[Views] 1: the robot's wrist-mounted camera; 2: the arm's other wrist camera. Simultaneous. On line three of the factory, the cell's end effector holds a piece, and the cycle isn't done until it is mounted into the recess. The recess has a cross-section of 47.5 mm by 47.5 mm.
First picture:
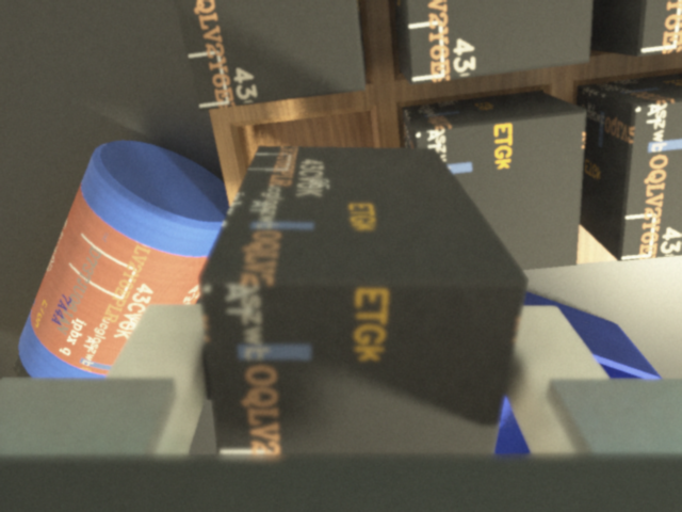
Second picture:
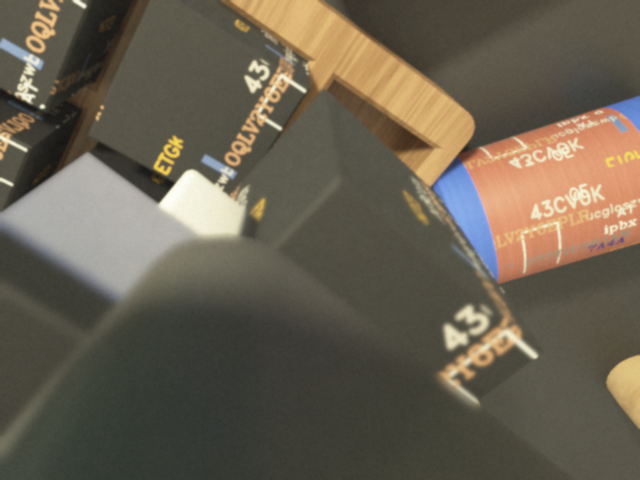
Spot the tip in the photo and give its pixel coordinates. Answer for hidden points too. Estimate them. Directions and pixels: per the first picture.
(345, 227)
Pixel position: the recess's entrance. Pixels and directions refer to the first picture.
(312, 185)
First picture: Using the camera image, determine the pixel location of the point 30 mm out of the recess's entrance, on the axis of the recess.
(303, 213)
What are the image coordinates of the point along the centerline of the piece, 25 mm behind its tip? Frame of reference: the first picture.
(348, 267)
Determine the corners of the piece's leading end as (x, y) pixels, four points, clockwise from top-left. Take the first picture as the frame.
(262, 147), (431, 150), (417, 296), (268, 295)
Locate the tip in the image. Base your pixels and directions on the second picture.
(329, 200)
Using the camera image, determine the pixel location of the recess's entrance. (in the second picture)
(350, 167)
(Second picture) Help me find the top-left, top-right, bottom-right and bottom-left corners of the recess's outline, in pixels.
(334, 80), (436, 150), (362, 240), (265, 184)
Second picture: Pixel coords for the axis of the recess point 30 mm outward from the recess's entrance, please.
(359, 201)
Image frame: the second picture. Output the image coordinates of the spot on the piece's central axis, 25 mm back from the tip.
(333, 237)
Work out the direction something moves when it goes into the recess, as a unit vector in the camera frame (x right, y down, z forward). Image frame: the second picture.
[-0.05, -0.50, 0.87]
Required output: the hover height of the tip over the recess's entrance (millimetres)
45.9
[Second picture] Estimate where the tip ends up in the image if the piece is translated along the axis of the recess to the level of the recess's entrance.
(321, 148)
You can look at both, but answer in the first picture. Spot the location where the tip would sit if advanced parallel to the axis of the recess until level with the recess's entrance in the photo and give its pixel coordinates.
(349, 182)
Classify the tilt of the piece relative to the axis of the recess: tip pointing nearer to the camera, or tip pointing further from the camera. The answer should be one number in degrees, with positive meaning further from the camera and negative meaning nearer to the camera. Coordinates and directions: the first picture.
-1.1
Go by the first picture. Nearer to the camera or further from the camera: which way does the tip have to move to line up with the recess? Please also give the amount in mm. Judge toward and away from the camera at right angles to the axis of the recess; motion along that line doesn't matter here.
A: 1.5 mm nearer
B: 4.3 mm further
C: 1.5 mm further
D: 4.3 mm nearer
B
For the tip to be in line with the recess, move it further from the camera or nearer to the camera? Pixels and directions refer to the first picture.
Further
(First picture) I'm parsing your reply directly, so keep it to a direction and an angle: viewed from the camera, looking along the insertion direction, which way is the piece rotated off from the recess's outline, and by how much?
clockwise 8.3°
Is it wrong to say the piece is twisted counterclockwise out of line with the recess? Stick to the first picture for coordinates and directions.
Yes
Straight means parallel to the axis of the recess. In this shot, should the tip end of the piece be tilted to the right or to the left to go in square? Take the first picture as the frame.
It should be tilted to the right.
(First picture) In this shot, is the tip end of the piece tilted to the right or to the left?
It's tilted to the left.
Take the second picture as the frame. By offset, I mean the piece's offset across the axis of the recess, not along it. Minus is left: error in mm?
-9.2 mm
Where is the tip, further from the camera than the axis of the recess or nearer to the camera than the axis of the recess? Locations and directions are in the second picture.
Nearer
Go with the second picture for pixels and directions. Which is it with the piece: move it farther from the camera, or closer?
Move it farther from the camera, 10.1 mm.
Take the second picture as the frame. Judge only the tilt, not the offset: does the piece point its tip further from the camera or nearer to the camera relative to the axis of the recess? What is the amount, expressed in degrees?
4.2 degrees further
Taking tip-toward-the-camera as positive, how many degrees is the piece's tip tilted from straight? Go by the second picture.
-4.2 degrees
